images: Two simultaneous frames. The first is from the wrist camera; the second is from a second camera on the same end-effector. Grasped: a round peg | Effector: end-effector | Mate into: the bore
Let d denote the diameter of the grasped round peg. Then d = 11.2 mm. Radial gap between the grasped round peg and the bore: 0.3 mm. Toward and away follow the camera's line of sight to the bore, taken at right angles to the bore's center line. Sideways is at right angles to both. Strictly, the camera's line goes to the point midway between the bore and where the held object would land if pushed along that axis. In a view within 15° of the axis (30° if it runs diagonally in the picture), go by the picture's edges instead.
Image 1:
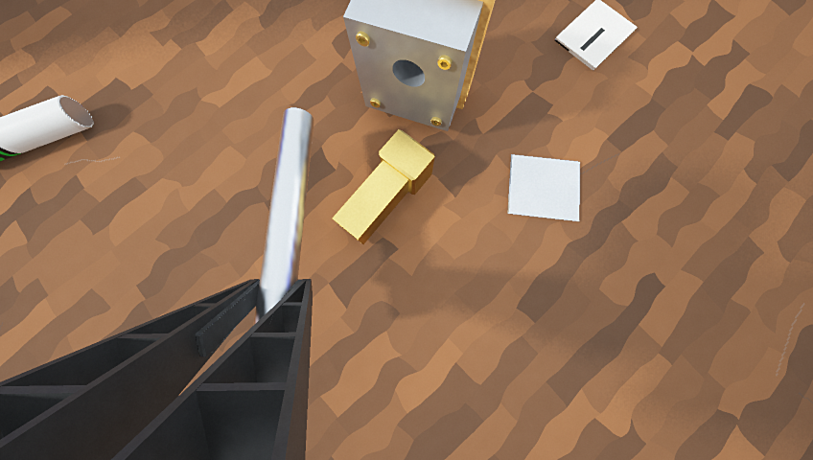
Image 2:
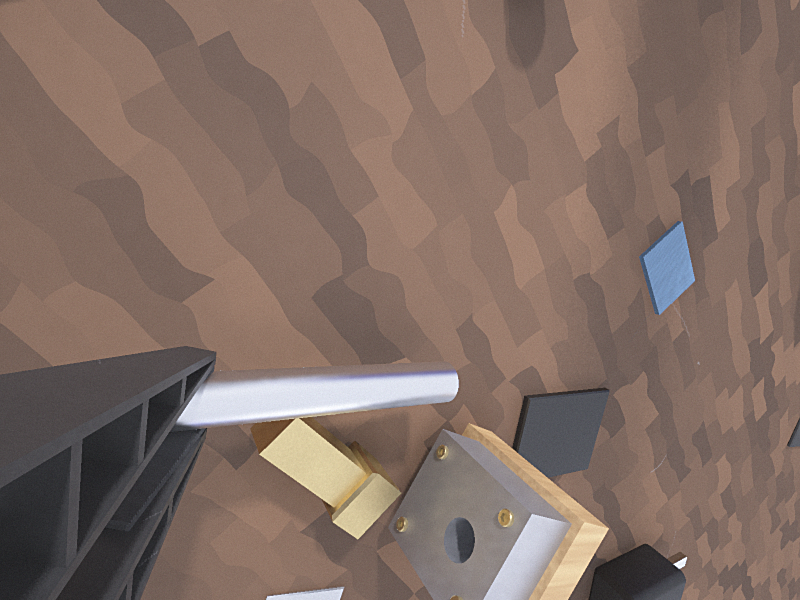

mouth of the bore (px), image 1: (408,73)
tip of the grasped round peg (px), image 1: (298,118)
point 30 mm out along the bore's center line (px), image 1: (378,150)
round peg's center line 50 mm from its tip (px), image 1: (283,243)
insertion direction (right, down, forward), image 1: [0.33, -0.93, 0.17]
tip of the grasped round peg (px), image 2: (444,381)
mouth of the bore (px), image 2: (458,539)
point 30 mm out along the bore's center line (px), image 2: (375,525)
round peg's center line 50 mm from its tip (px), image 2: (268,394)
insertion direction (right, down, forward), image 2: [0.75, 0.38, 0.53]
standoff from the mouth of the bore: 21 mm
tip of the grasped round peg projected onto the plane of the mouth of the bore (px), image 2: (494,402)
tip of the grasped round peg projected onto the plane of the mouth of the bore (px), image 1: (319,72)
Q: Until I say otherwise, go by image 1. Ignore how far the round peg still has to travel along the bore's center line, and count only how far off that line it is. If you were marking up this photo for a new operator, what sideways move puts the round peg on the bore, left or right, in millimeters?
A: Right, 28 mm
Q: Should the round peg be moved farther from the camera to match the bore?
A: No
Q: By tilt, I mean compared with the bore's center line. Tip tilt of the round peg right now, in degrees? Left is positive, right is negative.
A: +15.0°
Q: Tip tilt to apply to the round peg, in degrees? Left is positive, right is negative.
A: -15.0°
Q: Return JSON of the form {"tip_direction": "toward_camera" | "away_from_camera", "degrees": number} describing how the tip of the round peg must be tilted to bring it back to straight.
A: {"tip_direction": "toward_camera", "degrees": 14.4}
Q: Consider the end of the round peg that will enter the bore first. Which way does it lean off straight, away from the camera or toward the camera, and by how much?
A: Away from the camera, 14.4°
